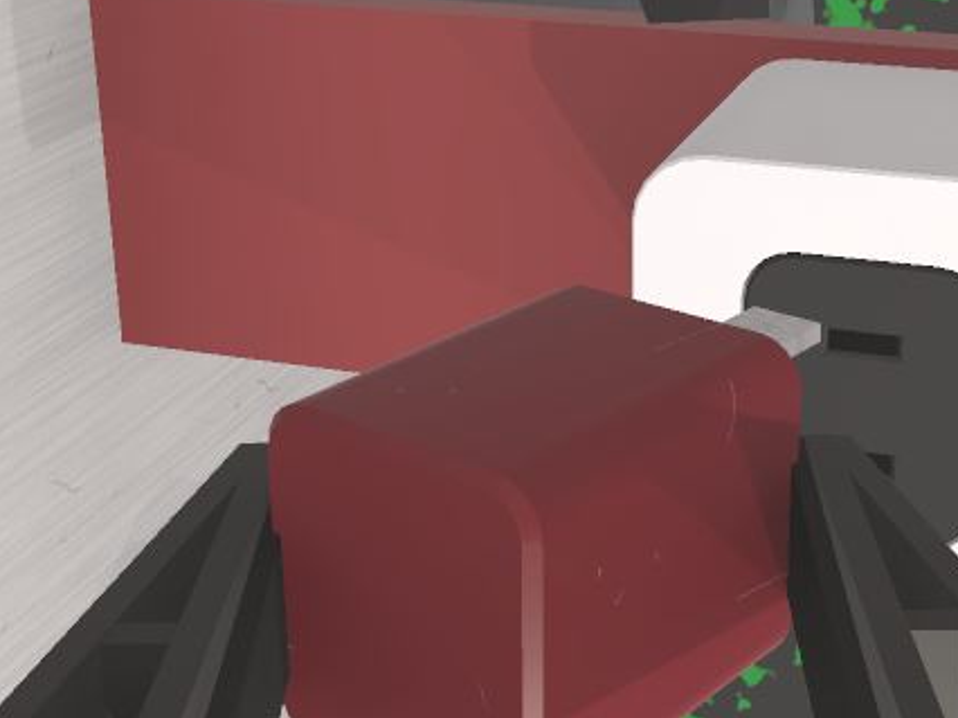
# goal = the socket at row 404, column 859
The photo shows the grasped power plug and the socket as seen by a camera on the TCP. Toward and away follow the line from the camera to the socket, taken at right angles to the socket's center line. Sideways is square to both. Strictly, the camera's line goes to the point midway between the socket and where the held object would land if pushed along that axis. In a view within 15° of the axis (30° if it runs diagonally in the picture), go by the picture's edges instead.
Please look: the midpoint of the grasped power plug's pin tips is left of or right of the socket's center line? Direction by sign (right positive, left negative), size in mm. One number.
-6.0

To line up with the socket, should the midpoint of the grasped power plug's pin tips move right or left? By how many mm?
Right, 6.0 mm

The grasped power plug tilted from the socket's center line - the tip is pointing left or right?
Right

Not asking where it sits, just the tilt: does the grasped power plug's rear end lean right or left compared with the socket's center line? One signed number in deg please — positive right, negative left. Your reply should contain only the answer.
-19

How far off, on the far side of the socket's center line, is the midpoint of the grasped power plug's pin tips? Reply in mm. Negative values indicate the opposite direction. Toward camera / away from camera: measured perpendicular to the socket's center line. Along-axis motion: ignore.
-12.8
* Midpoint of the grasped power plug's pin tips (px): [786, 395]
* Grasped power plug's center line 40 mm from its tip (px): [456, 587]
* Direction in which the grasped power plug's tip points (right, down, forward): [0.60, -0.26, 0.75]
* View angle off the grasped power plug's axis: 38 deg
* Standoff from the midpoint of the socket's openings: 31.4 mm
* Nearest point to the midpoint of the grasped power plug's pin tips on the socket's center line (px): [790, 552]
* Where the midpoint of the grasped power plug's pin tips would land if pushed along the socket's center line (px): [857, 268]
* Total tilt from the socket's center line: 20 deg
